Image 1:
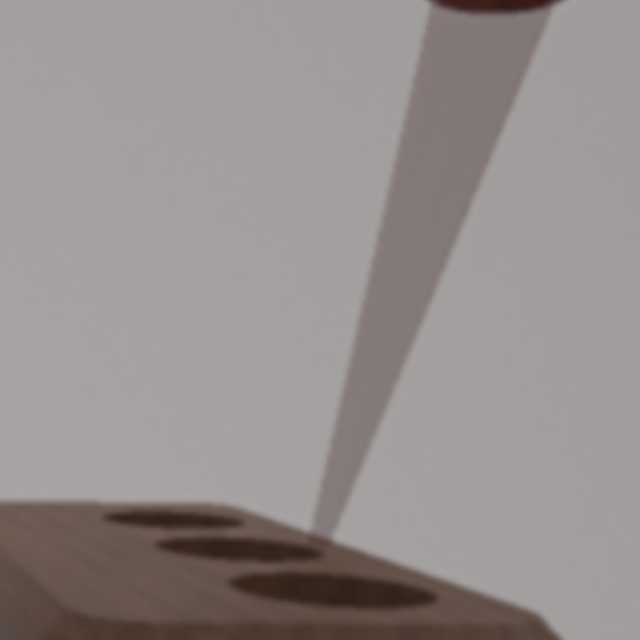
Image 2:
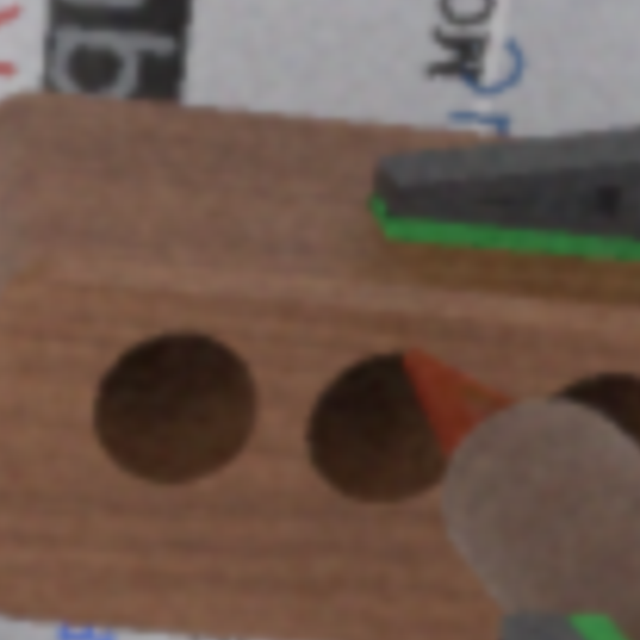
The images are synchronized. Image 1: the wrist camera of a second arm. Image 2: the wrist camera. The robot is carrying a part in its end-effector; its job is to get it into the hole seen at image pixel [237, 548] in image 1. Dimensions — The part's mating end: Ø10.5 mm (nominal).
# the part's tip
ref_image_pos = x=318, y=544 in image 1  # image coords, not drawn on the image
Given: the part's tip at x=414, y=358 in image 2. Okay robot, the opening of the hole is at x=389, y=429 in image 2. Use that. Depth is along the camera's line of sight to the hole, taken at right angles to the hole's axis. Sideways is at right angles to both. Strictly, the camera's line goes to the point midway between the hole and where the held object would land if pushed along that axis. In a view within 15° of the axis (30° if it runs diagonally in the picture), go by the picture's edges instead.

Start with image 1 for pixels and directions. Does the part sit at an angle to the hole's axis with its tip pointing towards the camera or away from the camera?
towards
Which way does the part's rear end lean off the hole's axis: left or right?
right
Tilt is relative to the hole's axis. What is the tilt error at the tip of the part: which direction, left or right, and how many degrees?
Left, 8.3°
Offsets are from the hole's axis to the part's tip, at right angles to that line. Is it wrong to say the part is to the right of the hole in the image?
No
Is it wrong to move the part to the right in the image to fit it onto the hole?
Yes
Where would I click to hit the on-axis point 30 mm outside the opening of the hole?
x=279, y=249
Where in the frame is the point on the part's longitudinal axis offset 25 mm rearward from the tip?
x=396, y=301
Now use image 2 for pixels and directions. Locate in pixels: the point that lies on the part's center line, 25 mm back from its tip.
x=463, y=412
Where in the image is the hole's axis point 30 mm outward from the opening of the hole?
x=453, y=562
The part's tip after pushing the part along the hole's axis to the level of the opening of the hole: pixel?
x=413, y=356
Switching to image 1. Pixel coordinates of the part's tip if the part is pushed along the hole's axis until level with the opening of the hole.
x=317, y=550
